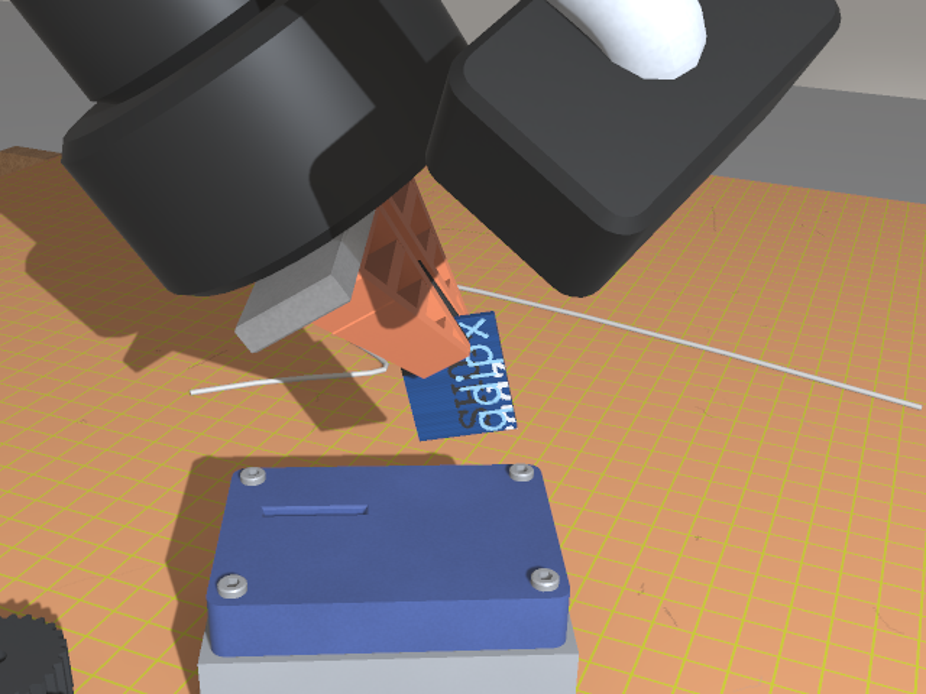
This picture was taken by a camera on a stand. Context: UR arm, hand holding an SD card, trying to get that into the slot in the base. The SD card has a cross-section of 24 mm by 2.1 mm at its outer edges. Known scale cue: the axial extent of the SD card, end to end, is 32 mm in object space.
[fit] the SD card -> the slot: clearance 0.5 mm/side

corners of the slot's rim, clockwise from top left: (263, 508), (365, 506), (365, 513), (262, 515)
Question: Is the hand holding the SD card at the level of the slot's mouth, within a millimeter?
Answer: no
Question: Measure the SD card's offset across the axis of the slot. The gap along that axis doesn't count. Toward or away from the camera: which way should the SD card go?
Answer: Toward the camera
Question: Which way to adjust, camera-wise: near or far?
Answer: Near.
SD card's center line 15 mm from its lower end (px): (456, 381)
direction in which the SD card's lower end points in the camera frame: [0.19, 0.85, 0.50]
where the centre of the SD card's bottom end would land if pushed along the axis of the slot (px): (466, 502)
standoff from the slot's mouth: 19.8 mm
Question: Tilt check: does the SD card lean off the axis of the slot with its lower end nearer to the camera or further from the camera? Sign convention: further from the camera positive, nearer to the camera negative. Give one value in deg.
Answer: 4.2
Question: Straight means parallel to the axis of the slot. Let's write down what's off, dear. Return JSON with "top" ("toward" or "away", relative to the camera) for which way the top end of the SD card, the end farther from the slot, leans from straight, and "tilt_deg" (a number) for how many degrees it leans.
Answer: {"top": "toward", "tilt_deg": 4.2}
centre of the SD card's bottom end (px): (468, 433)
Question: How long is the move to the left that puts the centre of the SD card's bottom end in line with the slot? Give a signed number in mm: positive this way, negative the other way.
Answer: 37.5
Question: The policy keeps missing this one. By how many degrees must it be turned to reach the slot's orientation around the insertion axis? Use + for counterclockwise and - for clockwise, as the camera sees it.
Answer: 7.0°
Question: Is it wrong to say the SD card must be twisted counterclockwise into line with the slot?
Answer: No
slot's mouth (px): (314, 510)
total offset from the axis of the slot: 37.7 mm
